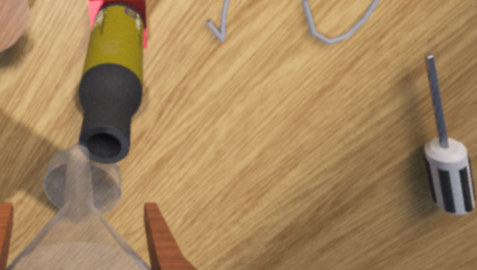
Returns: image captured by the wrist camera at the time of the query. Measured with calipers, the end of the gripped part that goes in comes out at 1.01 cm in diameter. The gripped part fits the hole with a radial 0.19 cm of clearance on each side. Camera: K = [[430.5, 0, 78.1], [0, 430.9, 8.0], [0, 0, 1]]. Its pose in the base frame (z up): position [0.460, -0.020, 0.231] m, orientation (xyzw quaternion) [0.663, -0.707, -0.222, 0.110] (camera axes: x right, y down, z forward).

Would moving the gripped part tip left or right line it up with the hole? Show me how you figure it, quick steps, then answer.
Tip at [78, 152], hole at [104, 145]
Gap along the axis ≈ 6.3 mm
Pushed straight in, it lands at [80, 140]
Its miss has a component of 23.7 px left
Scale that way ≈ 2.52 px/mm
Offset = 23.7 / 2.52 = 9.4 mm
=> Right

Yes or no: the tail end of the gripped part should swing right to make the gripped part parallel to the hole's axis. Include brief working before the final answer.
Tip at [78, 152]
30 mm back along its center line: [78, 223]
If it were straight, that would be at [65, 222]
The difference has a component of 12.9 px right
At about 3.09 px/mm, that's 12.9 / 3.09 = 4.2 mm
Its tail end leans asin(4.2 / 30) = 8° that way, so its tip points left
=> No

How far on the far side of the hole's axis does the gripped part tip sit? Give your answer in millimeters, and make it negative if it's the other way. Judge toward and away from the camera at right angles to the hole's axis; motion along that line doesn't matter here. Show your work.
Tip at [78, 152], hole at [104, 145]
Gap along the axis ≈ 6.3 mm
Pushed straight in, it lands at [80, 140]
Its miss has a component of 0.9 px to the near side
Scale that way ≈ 1.85 px/mm
Offset = 0.9 / 1.85 = 0.5 mm
=> -0.5

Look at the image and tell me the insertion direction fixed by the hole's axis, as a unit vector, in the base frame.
[0.00, 0.00, -1.00]

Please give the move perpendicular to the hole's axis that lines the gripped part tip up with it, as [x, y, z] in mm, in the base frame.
[-2.3, -9.1, 0.0]

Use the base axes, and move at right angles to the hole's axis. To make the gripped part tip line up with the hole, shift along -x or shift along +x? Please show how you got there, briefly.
Move right ≈ 9.4 mm, along [-0.19, -0.98, 0.00]
Move to the far side ≈ 0.5 mm, along [-0.98, 0.19, 0.00]
x: 9.4 × -0.19 + 0.5 × -0.98 = -2.3 mm
=> -x

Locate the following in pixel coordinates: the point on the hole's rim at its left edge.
[86, 142]

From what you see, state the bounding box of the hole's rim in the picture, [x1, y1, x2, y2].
[86, 132, 121, 158]

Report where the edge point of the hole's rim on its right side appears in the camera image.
[121, 148]

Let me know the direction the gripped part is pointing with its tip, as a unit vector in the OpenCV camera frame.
[0.00, -0.47, 0.89]
